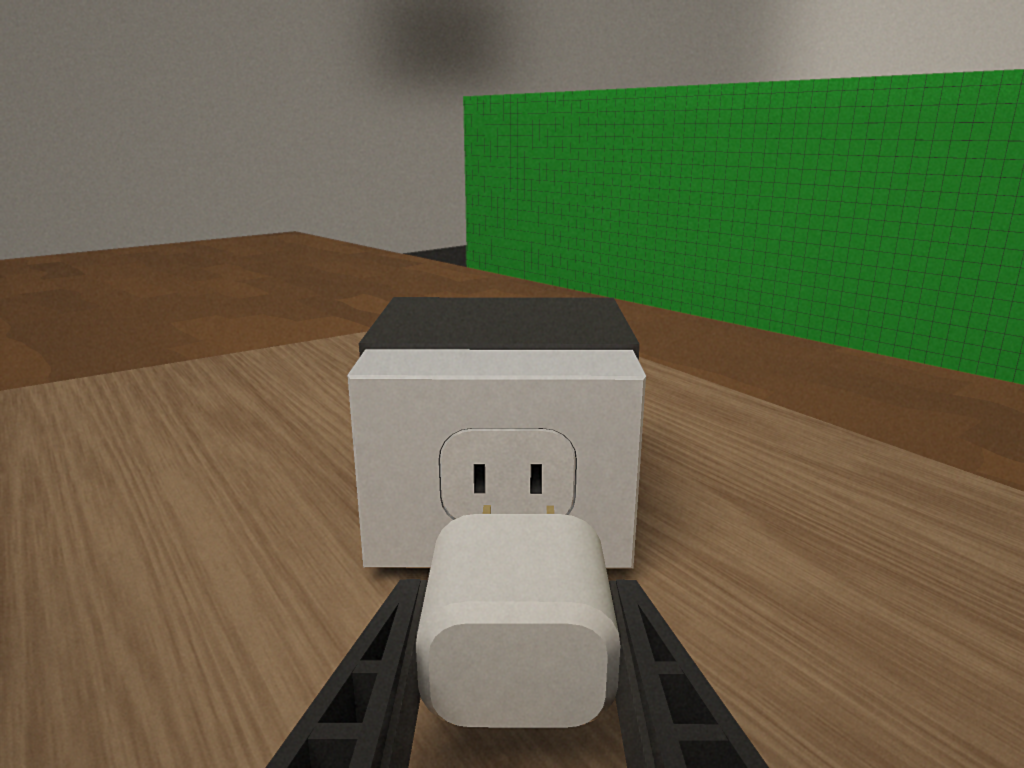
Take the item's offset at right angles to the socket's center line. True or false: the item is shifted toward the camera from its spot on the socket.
False
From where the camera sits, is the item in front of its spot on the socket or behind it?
behind
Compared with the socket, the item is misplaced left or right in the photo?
Right
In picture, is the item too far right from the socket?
Yes
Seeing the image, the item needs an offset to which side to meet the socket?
The left
